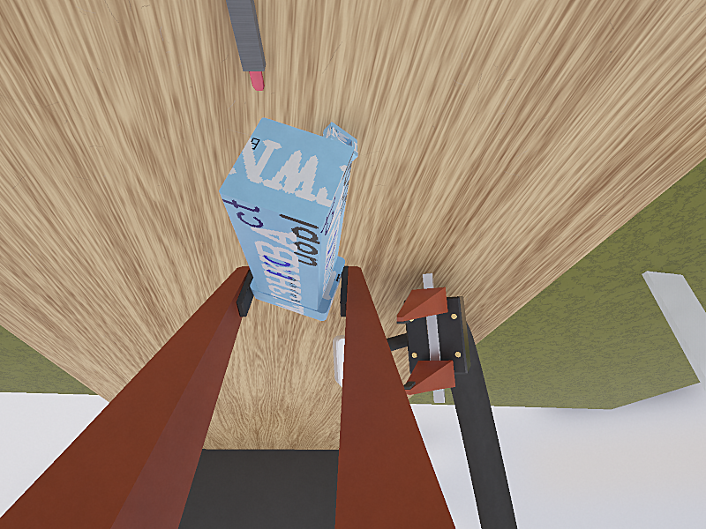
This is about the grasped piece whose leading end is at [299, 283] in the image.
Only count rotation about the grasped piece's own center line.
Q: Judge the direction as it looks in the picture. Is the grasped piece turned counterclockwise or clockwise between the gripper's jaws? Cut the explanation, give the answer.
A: clockwise
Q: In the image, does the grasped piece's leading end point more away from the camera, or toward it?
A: away
